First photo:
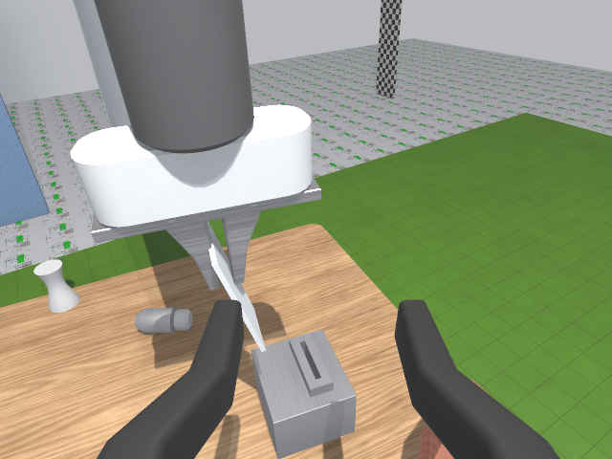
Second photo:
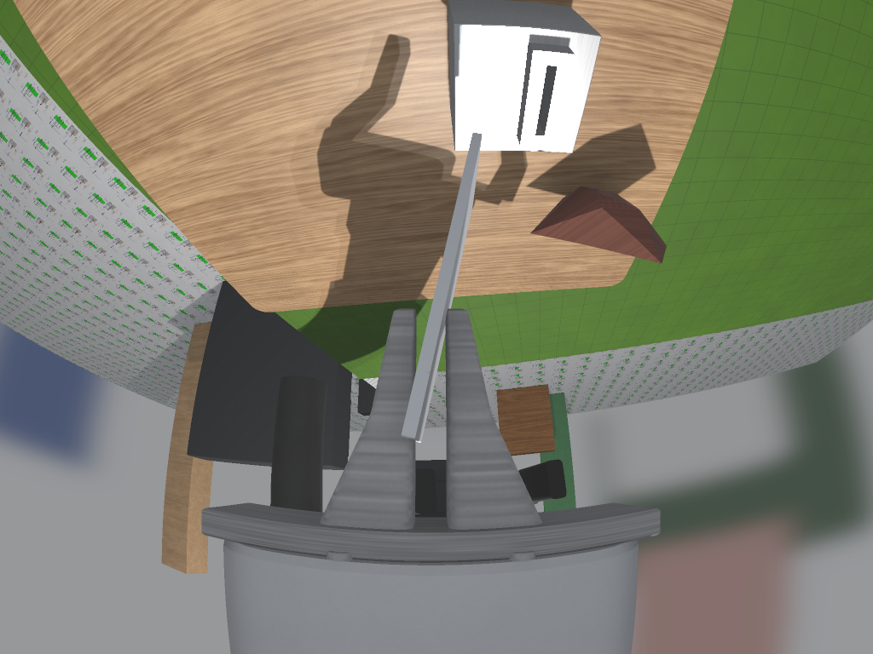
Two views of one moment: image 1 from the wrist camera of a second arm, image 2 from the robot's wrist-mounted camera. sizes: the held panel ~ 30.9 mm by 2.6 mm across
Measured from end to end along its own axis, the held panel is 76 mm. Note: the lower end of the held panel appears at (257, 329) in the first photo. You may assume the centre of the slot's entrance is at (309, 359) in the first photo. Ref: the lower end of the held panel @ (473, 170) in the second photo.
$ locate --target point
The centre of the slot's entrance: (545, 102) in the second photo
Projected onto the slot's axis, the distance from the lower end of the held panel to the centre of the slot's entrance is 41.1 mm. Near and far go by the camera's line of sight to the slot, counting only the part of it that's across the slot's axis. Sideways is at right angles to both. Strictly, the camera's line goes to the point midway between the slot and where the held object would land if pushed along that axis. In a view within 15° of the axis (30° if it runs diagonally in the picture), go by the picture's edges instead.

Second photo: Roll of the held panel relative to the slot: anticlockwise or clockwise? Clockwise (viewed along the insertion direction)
Clockwise
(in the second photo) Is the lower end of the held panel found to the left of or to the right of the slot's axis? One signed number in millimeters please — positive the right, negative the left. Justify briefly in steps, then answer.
Leading end at (473, 170), slot at (545, 102)
Gap along the axis ≈ 41.1 mm
Pushed straight in, it lands at (462, 103)
Its miss has a component of 79.4 px to the left
Scale that way ≈ 2.63 px/mm
Offset = 79.4 / 2.63 = 30.2 mm
=> -30.2
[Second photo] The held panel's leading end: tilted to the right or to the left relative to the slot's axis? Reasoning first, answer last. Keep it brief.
Leading end at (473, 170)
50 mm back along its center line: (438, 328)
If it were straight, that would be at (491, 321)
The difference has a component of 56.0 px to the left
At about 4.28 px/mm, that's 56.0 / 4.28 = 13.1 mm
Its back end leans asin(13.1 / 50) = 15° that way, so its leading end points to the right
=> Right
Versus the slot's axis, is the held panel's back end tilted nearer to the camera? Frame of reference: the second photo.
No
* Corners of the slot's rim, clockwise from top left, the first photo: (299, 342), (304, 340), (321, 377), (315, 379)
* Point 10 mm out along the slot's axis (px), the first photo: (309, 348)
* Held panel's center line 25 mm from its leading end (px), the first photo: (244, 305)
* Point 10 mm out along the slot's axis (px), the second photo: (552, 115)
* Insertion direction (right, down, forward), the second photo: [-0.02, -0.88, 0.47]
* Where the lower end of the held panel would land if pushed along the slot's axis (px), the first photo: (264, 375)
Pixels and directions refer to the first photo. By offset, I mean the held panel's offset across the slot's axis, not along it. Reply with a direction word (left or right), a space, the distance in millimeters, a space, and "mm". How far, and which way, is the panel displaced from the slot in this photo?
left 30.6 mm
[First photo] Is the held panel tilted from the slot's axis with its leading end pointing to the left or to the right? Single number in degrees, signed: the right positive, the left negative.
12
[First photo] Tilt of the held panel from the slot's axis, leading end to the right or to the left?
Right
